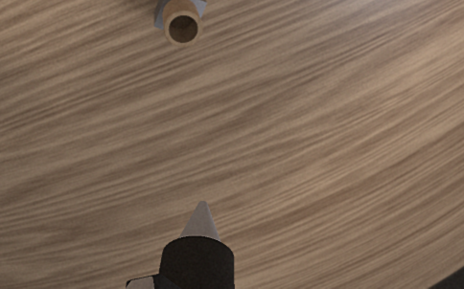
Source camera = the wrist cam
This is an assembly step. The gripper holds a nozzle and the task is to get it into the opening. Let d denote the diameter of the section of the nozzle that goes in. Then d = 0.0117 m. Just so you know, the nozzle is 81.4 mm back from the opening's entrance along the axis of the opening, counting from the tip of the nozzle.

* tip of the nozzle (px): (203,204)
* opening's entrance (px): (183,29)
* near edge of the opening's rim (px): (181,15)
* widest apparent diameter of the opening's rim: 30 px
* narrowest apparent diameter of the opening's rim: 28 px
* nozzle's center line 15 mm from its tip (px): (199,247)
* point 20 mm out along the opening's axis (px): (187,48)
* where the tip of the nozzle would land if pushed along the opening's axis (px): (179,67)
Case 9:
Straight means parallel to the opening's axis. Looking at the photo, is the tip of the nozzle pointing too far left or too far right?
It's pointing too far right.
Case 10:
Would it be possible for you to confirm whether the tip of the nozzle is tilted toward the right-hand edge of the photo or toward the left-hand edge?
It is tilted toward the right-hand edge.
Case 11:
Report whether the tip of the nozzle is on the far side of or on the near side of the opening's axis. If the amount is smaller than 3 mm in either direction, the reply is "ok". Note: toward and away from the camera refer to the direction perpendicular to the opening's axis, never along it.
far side
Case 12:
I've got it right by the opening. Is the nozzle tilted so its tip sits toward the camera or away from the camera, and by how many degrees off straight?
Tip away from the camera, 3.2°
